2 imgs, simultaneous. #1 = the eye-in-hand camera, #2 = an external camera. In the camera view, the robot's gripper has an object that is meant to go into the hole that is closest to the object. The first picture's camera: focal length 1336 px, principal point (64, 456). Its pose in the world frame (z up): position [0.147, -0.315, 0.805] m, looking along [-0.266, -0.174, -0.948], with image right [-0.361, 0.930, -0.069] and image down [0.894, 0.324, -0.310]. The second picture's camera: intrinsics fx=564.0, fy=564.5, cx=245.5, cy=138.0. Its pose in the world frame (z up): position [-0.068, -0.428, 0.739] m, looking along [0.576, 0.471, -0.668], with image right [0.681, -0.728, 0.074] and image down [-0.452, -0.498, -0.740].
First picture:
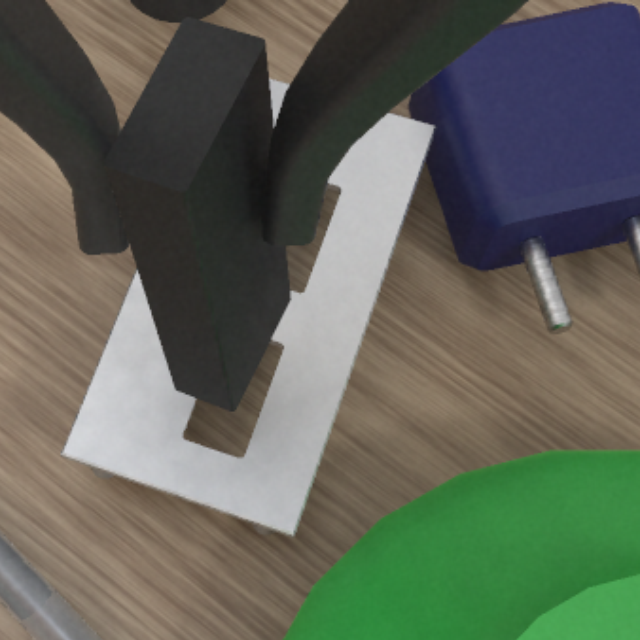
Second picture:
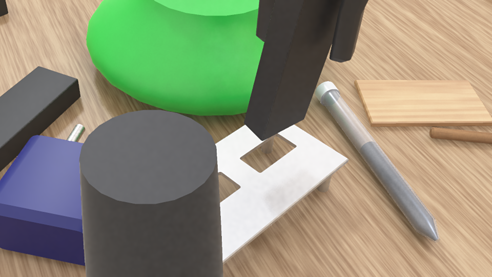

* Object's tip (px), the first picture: (233, 342)
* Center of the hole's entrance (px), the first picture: (233, 391)
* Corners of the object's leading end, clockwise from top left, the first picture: (231, 275), (292, 296), (234, 413), (173, 389)
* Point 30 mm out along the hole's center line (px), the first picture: (243, 321)
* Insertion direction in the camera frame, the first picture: [0.07, 0.31, 0.95]
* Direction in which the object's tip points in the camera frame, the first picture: [0.20, 0.35, 0.91]
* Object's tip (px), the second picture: (274, 120)
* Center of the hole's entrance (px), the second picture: (268, 152)
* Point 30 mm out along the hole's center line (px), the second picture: (277, 92)
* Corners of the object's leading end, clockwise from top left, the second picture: (242, 122), (286, 101), (305, 118), (261, 141)
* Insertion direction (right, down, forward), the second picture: [-0.07, 0.74, 0.67]
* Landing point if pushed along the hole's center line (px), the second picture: (269, 155)
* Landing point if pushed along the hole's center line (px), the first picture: (227, 382)
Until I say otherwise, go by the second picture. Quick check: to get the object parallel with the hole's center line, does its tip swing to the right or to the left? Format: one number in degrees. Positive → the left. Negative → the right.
-7
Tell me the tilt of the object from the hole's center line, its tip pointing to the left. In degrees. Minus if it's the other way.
7
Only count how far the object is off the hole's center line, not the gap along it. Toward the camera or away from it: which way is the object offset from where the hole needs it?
Toward
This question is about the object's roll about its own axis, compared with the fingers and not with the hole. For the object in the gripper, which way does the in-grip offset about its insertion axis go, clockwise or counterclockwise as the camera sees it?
clockwise
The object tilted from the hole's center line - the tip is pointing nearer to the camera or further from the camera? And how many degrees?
Further, 5°
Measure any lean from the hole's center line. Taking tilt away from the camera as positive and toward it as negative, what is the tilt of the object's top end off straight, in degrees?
-5°
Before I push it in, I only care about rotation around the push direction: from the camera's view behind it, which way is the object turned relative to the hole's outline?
Clockwise
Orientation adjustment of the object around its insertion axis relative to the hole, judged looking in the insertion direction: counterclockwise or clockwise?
counterclockwise
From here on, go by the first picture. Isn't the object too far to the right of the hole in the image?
No
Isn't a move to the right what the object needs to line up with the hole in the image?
Yes
